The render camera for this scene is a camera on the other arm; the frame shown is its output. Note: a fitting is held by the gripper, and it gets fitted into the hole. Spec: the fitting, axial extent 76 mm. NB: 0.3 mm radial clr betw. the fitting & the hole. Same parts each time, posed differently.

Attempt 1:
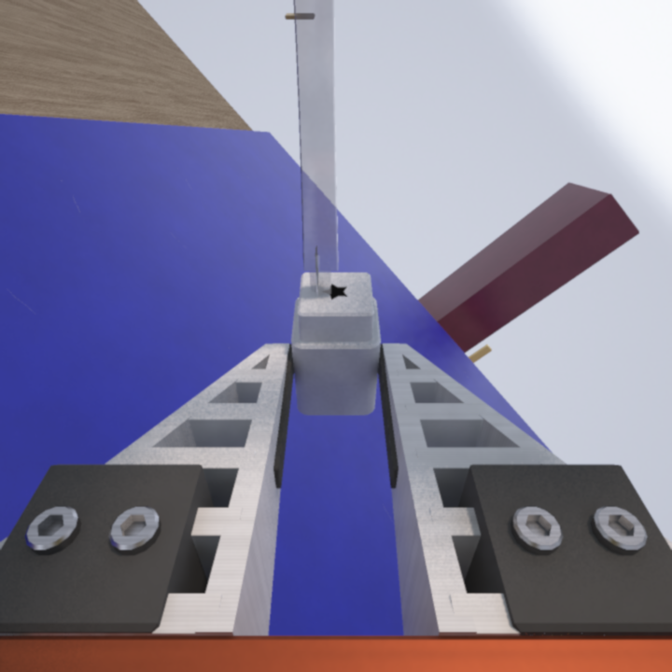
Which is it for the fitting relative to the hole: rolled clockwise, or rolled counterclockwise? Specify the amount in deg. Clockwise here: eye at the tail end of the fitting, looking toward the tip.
0°
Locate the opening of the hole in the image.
(336, 291)
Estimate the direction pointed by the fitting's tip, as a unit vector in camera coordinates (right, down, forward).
[0.00, 0.74, 0.67]

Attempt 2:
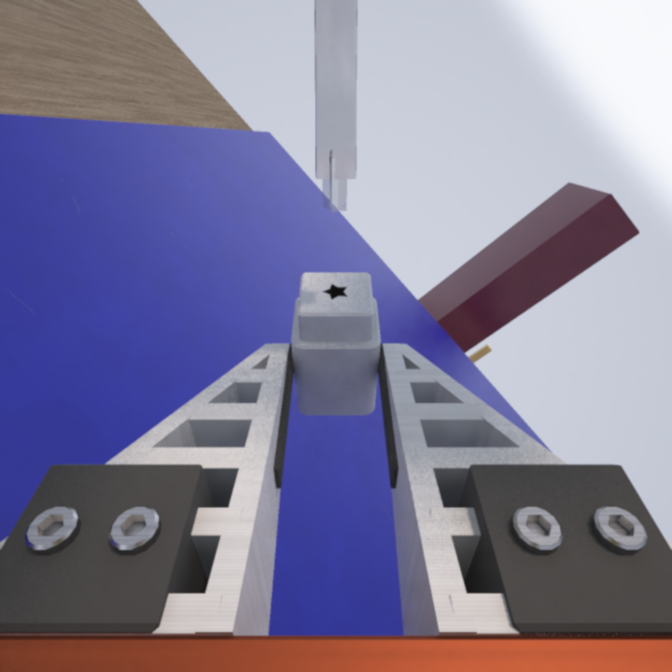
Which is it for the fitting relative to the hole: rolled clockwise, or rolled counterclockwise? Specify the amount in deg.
0°
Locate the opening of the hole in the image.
(336, 291)
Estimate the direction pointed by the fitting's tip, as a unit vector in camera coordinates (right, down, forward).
[0.00, 0.74, 0.67]

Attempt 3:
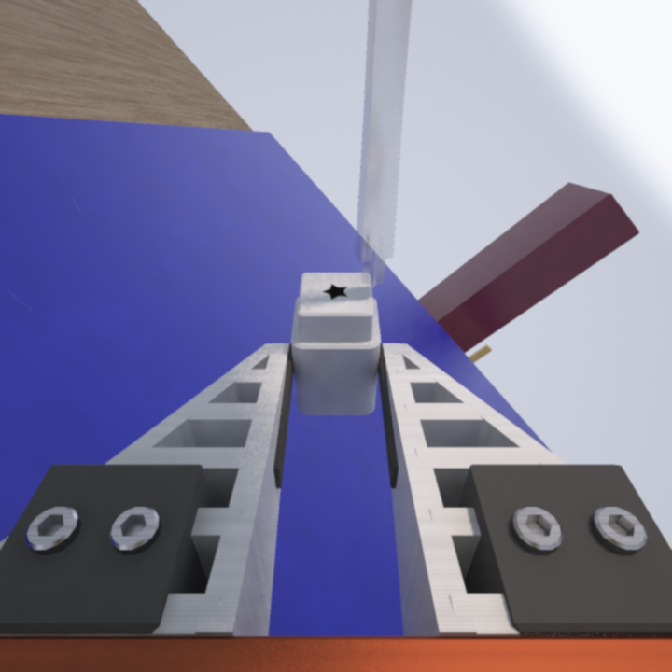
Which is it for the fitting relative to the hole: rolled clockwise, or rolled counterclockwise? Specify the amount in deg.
counterclockwise, 17°
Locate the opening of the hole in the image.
(336, 291)
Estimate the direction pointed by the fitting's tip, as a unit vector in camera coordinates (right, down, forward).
[0.00, 0.74, 0.67]

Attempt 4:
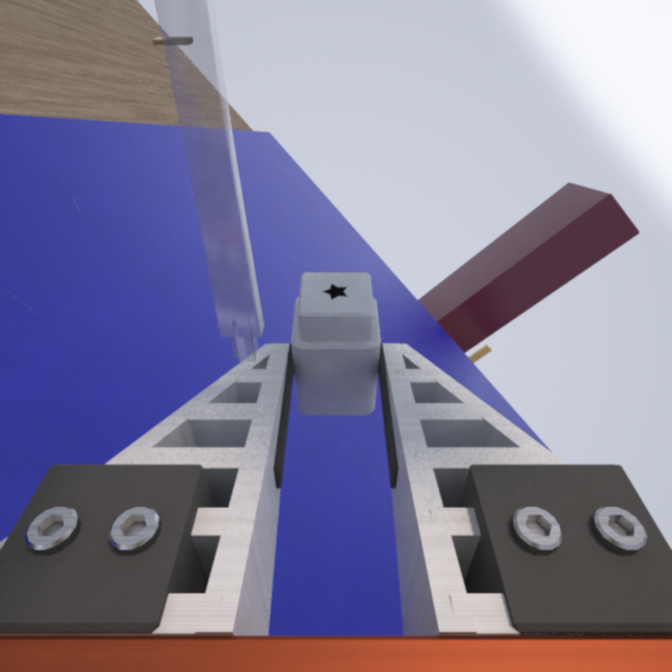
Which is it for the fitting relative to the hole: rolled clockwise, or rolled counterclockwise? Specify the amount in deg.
clockwise, 2°
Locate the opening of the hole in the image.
(336, 291)
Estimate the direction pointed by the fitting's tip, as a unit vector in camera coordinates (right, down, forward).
[0.00, 0.76, 0.65]

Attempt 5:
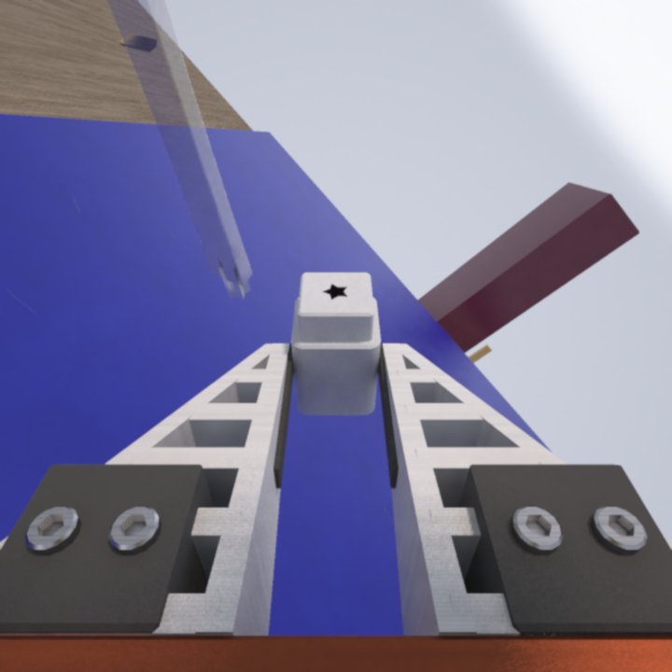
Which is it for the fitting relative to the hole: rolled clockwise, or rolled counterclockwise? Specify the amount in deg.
clockwise, 24°
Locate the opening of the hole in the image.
(336, 291)
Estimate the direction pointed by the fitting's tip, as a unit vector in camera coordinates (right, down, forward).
[0.02, 0.50, 0.86]

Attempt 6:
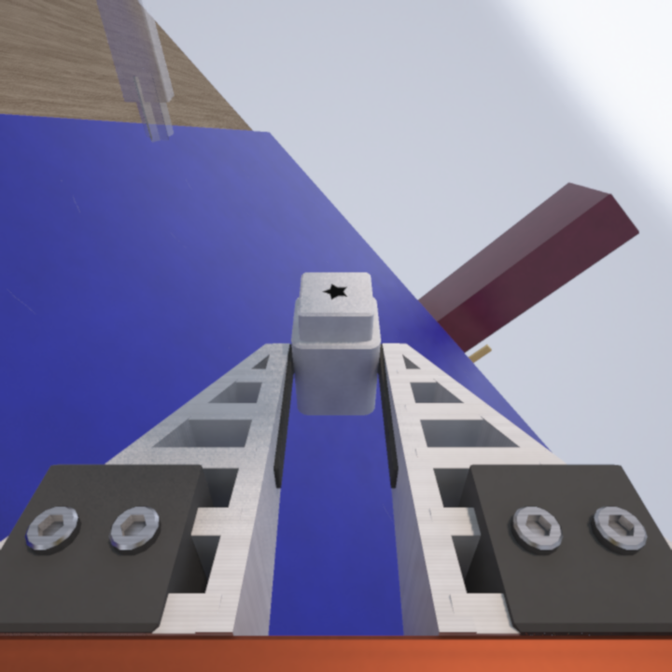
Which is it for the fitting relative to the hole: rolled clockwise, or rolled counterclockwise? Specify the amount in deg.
clockwise, 2°
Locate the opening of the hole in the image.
(336, 291)
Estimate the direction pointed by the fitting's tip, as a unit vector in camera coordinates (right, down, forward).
[0.00, 0.70, 0.72]

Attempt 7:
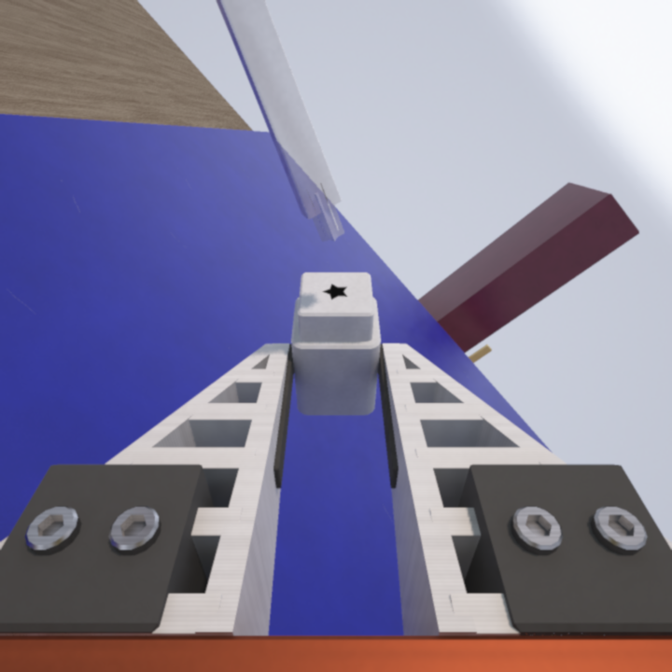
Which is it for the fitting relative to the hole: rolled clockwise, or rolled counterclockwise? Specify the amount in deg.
counterclockwise, 27°
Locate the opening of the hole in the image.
(336, 291)
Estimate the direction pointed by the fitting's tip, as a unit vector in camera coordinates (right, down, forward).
[0.32, 0.69, 0.64]

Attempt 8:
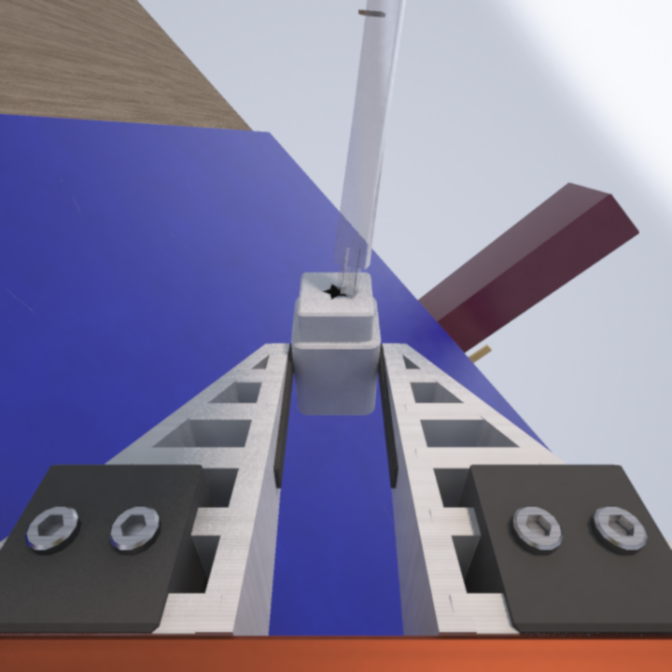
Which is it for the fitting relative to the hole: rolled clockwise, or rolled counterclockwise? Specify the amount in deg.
clockwise, 21°
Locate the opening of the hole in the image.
(336, 291)
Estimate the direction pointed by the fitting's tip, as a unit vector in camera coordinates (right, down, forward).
[-0.11, 0.86, 0.49]
